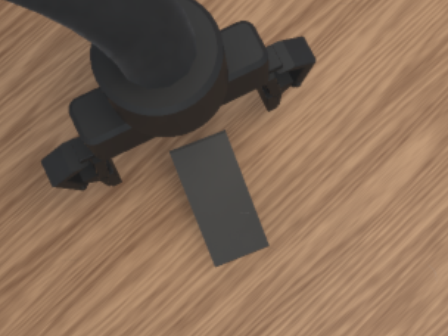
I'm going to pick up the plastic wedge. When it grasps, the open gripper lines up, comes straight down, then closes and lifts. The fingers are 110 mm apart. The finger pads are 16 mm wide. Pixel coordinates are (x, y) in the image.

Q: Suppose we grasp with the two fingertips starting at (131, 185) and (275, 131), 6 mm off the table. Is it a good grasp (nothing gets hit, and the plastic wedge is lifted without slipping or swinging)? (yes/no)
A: yes
